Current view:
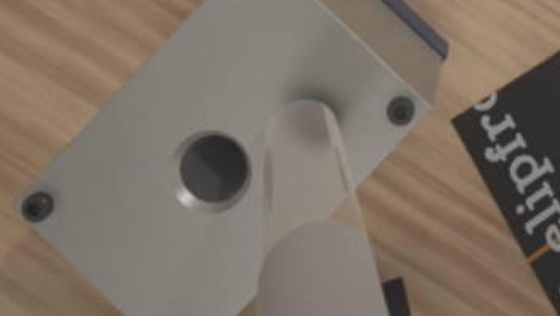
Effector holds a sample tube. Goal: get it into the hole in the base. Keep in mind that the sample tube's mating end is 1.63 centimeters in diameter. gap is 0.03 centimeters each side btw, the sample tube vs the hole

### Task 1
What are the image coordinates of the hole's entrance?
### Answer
(210, 172)
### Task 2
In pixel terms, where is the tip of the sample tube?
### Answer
(302, 131)
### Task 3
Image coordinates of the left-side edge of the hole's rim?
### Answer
(176, 172)
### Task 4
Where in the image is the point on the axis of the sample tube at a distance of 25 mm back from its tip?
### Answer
(307, 182)
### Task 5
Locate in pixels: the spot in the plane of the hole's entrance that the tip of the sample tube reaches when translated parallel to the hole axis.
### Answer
(307, 125)
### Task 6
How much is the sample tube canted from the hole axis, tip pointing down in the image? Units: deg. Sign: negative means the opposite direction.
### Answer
-2
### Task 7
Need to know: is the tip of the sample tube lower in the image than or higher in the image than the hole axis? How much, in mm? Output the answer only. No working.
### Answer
11.5 mm higher
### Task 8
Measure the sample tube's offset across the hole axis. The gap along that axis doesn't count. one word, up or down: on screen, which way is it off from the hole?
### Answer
up
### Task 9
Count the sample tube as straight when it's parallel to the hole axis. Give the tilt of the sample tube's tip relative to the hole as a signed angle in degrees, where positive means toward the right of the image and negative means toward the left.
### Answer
-19°
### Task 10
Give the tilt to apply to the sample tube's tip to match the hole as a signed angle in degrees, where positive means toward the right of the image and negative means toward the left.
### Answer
+19°
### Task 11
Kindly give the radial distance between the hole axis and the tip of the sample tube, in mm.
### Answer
26.4
